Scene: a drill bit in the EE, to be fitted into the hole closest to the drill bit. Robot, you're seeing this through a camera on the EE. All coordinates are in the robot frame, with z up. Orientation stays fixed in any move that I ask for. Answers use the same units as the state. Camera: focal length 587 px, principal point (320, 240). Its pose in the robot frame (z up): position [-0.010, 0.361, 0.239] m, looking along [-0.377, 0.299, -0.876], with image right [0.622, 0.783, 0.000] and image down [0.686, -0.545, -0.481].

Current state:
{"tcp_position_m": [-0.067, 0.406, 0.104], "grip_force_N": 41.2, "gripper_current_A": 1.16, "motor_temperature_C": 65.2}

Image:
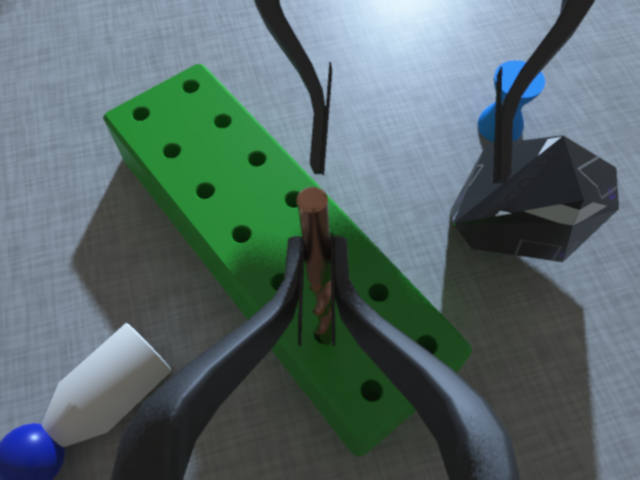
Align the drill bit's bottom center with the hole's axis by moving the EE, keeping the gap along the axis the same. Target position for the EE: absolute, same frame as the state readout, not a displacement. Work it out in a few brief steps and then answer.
Now at [-0.067, 0.406, 0.104]
Move by [-0.002, 0.001, 0.000]
x: -0.067 - 0.002 = -0.069
y: 0.406 + 0.001 = 0.407
z: 0.104 + 0.000 = 0.104
=> [-0.069, 0.407, 0.104]
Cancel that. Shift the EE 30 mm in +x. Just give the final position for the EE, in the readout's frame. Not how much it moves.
[-0.037, 0.406, 0.104]
